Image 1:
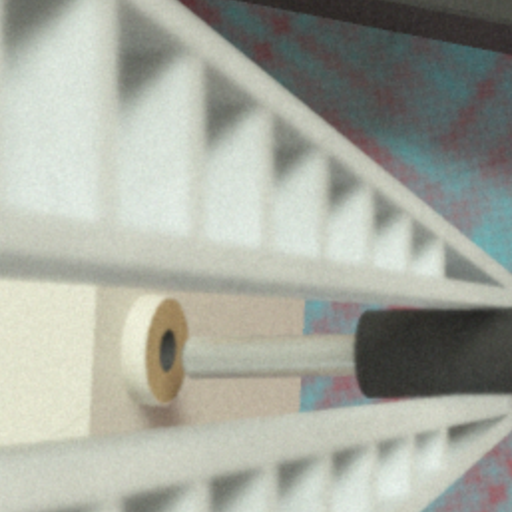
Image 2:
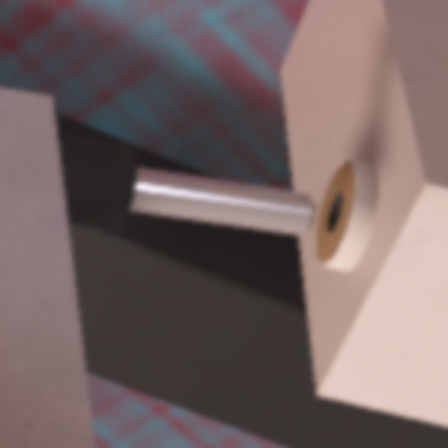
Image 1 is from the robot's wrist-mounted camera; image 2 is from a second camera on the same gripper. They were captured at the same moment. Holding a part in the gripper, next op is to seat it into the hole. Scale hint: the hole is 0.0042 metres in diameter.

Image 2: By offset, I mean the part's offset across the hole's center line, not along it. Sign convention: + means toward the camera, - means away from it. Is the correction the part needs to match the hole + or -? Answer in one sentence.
The correction is -.
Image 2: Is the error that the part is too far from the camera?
No
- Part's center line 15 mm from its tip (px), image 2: [157, 192]
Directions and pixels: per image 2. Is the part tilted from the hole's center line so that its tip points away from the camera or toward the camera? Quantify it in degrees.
Away, 1°
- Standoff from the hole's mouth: 2.9 mm
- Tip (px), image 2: [311, 215]
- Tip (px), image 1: [186, 358]
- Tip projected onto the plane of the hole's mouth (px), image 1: [157, 357]
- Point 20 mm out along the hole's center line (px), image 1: [370, 359]
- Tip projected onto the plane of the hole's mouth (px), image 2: [339, 222]
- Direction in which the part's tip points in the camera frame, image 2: [0.99, 0.15, 0.09]
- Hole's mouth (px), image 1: [167, 350]
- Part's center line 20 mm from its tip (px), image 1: [389, 353]
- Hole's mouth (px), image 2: [335, 212]
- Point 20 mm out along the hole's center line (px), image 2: [137, 162]
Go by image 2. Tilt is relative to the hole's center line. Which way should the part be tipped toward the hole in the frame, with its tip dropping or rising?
dropping
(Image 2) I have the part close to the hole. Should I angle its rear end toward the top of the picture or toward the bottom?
Top
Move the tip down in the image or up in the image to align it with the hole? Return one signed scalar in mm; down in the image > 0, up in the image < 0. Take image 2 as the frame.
-0.8
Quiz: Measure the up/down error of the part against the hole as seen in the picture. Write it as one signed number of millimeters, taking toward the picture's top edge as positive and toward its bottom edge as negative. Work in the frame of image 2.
-0.8 mm
